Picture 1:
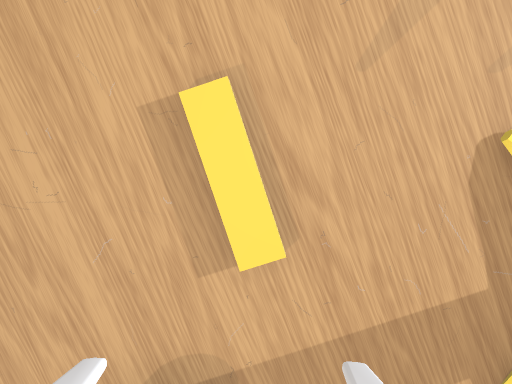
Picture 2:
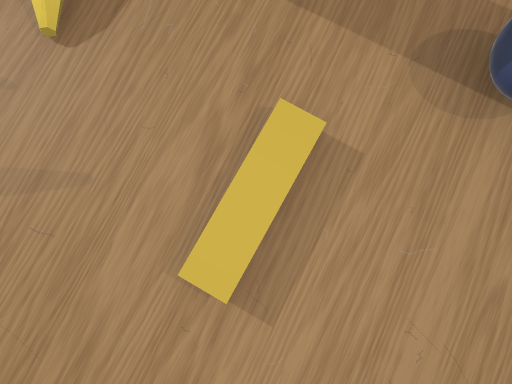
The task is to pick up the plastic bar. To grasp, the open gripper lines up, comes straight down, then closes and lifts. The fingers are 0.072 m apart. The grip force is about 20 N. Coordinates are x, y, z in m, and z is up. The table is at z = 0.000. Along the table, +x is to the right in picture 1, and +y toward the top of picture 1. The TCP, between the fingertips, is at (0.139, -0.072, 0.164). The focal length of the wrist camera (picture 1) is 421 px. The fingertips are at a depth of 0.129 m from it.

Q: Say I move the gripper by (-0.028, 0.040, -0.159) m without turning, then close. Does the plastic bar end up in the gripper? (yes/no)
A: no

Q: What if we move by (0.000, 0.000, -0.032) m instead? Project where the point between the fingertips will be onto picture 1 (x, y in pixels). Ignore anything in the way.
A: (231, 318)

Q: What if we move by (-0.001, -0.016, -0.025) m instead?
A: (227, 368)

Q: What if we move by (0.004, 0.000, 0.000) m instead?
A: (236, 365)

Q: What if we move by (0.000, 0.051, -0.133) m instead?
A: (241, 164)

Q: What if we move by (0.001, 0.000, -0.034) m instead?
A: (233, 318)

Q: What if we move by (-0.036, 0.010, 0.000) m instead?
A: (104, 333)

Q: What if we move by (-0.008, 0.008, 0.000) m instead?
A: (197, 340)
